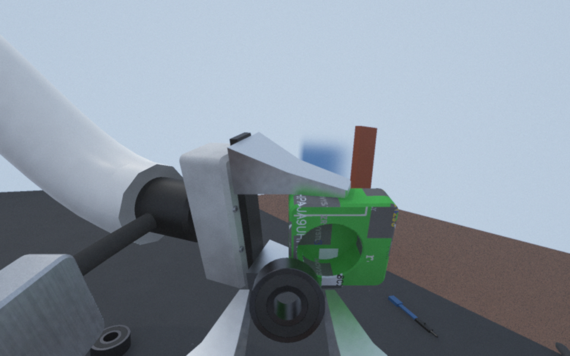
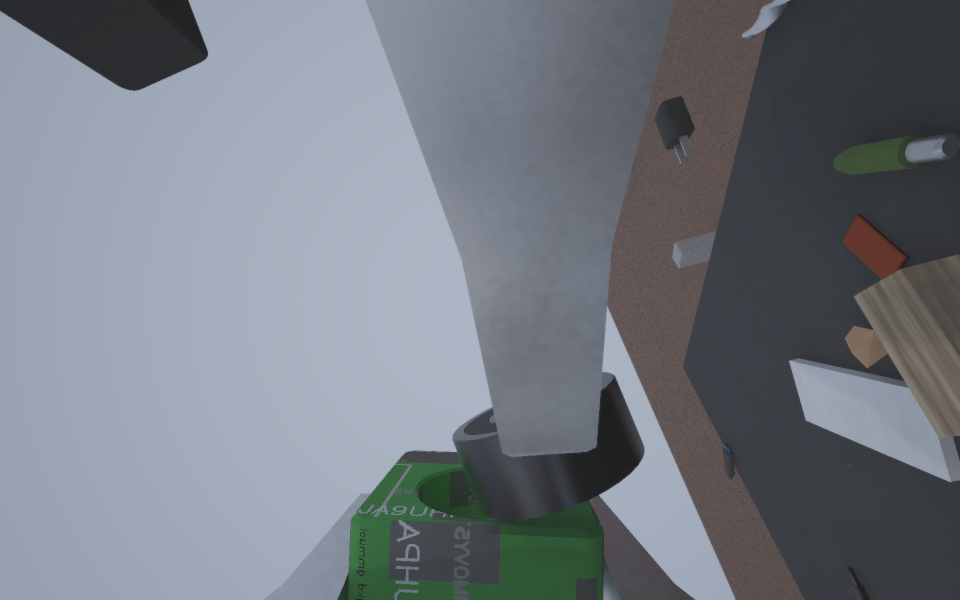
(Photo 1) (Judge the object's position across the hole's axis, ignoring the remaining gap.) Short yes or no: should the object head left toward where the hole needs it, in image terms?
No
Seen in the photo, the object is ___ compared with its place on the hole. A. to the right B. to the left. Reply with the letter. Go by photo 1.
B
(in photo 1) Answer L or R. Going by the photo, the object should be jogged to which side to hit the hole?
R
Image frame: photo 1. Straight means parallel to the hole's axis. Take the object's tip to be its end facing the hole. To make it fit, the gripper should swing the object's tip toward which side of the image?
Right
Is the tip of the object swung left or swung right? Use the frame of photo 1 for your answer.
It's swung left.
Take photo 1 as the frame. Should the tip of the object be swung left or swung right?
It should be swung right.
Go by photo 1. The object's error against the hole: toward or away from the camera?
Away
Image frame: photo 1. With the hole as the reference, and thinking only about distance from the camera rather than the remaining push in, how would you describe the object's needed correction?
Closer to the camera
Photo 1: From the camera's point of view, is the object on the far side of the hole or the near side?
The far side
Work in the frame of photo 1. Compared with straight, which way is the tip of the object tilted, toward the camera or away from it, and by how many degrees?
Away from the camera, 22°
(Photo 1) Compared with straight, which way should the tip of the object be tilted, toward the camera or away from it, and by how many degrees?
Toward the camera, 22°
